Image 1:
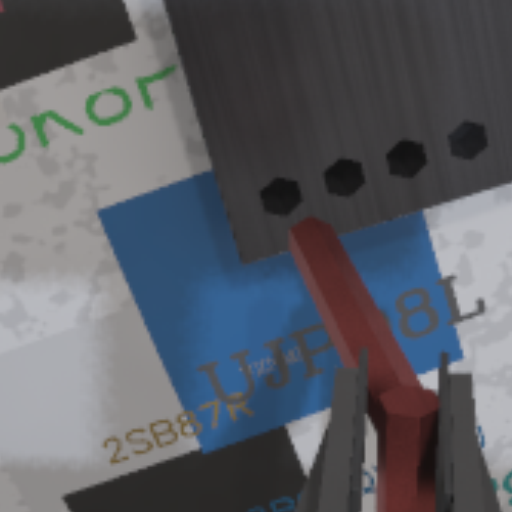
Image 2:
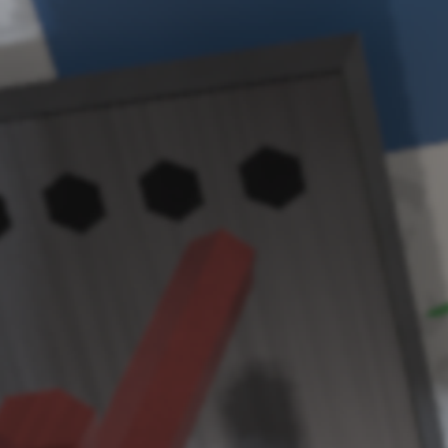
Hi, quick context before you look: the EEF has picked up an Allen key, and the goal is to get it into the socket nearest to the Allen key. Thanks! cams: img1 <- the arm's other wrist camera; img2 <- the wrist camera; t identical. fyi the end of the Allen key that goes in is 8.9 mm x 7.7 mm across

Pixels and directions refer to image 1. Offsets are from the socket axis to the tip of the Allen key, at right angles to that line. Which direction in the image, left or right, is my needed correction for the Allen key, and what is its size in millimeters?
Left, 2.2 mm
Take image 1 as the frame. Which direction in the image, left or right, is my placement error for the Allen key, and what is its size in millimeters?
Right, 2.2 mm
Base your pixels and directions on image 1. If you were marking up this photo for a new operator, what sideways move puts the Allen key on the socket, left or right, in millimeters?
Left, 2.2 mm
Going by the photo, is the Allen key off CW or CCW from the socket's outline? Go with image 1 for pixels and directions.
It's off 14° CW.
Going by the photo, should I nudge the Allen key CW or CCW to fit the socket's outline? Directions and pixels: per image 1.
Nudge it 14° CCW.
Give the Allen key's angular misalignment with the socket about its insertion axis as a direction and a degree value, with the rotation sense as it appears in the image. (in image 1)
clockwise 14 deg
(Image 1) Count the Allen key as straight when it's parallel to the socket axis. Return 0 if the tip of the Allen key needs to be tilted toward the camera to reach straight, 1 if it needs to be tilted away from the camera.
0
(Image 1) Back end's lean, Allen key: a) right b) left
a
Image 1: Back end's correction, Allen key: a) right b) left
b
